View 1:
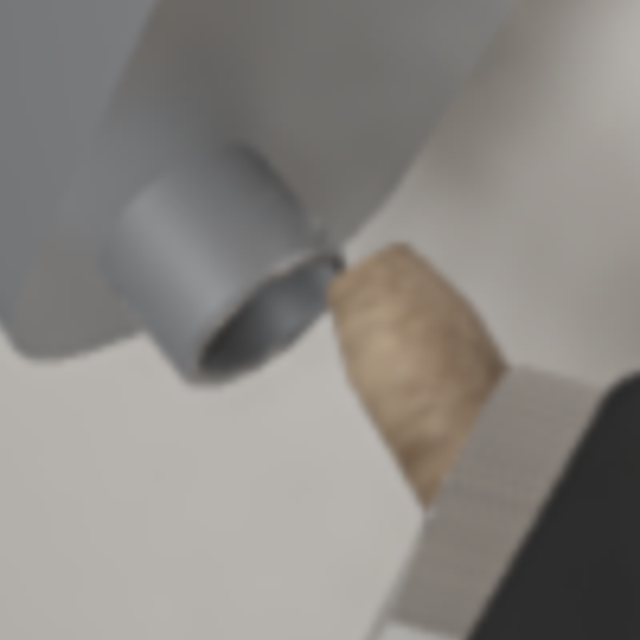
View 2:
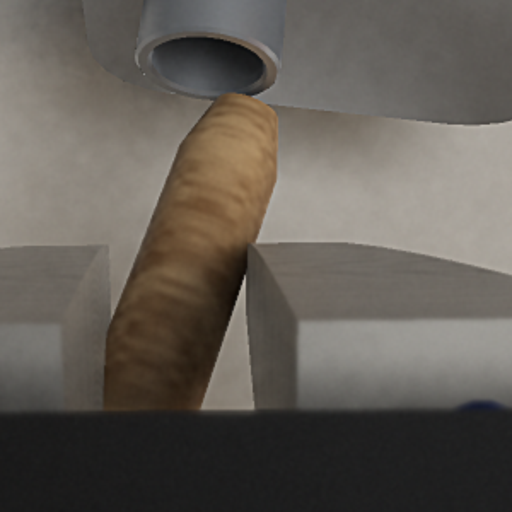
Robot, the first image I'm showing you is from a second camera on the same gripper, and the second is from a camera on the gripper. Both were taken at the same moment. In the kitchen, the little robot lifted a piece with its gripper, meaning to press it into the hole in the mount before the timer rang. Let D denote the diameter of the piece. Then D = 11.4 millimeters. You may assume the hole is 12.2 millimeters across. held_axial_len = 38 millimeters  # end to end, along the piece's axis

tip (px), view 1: (366, 267)
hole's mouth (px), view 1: (267, 323)
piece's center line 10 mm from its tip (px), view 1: (431, 377)
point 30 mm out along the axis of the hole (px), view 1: (514, 624)
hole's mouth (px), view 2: (207, 68)
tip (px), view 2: (246, 111)
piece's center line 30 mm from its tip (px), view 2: (156, 361)
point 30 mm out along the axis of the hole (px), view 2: (173, 344)
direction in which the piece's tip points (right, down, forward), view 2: [0.35, -0.83, 0.44]
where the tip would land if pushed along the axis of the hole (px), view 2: (247, 103)
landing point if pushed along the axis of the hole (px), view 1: (359, 258)

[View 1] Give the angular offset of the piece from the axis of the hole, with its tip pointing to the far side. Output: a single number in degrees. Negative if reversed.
-8.6

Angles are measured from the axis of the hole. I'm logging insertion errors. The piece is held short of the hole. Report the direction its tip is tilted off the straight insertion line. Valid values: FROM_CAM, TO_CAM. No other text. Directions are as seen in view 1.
TO_CAM

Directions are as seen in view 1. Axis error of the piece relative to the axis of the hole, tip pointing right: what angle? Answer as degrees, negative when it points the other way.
9.3

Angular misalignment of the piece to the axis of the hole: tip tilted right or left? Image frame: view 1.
right

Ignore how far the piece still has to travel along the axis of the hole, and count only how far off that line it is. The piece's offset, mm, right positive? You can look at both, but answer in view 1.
8.6 mm

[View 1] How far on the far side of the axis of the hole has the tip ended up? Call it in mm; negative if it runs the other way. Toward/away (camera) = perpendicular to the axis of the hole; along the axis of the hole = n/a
1.9

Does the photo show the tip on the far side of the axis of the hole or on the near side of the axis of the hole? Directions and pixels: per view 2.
far side
